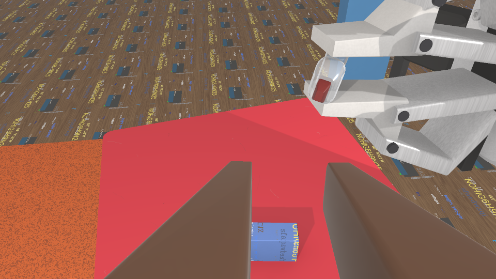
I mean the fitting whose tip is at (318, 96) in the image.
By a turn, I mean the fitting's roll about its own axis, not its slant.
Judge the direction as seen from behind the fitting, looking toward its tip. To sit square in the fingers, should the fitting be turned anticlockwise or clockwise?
clockwise
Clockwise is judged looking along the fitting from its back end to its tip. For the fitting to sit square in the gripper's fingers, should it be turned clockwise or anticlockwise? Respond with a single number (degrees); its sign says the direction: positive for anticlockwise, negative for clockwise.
-10
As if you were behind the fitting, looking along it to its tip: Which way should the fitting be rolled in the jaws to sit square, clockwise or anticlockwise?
clockwise
